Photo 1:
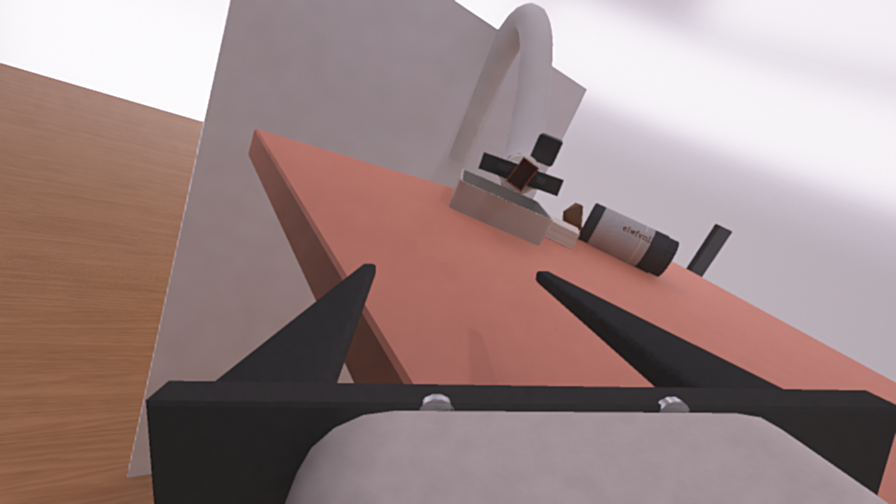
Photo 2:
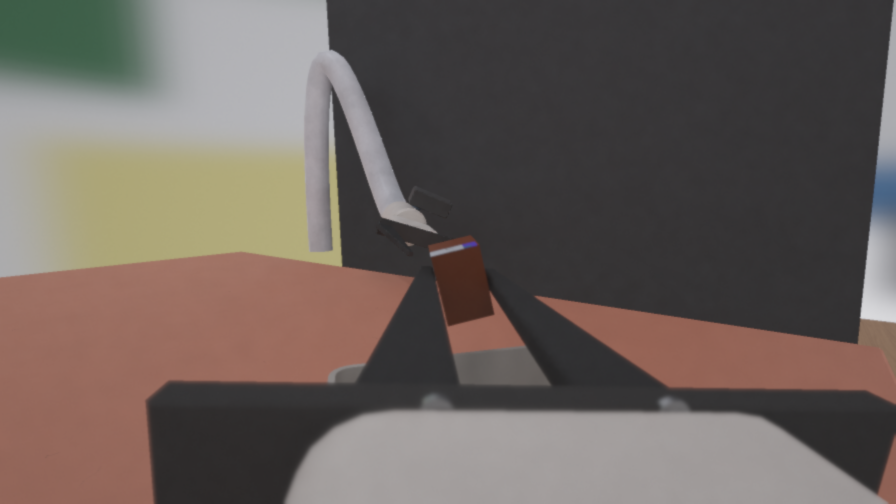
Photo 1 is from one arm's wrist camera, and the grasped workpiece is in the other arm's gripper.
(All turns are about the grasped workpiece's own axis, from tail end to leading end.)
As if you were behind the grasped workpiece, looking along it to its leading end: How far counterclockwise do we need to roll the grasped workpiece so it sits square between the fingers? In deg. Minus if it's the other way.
-17
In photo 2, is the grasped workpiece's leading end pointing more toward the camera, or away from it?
away
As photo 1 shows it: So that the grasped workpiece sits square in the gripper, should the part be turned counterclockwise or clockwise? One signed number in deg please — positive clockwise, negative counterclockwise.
-17
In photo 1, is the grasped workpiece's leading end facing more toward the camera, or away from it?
toward
